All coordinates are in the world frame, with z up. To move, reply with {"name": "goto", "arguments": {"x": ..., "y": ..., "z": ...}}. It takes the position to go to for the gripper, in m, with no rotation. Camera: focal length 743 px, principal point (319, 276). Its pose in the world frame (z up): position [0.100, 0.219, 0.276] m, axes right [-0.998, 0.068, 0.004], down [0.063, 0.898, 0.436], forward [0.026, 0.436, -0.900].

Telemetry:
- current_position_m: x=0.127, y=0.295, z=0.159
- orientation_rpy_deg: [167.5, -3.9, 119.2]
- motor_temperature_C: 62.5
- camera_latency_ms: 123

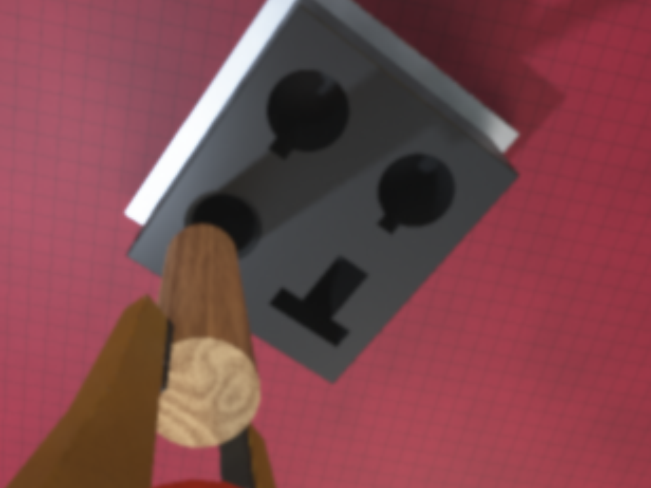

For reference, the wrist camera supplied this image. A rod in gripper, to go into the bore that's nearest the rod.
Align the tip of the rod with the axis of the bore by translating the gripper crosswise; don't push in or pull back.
{"name": "goto", "arguments": {"x": 0.123, "y": 0.294, "z": 0.159}}

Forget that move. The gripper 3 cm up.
{"name": "goto", "arguments": {"x": 0.127, "y": 0.295, "z": 0.189}}

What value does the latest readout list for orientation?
[167.5, -3.9, 119.2]
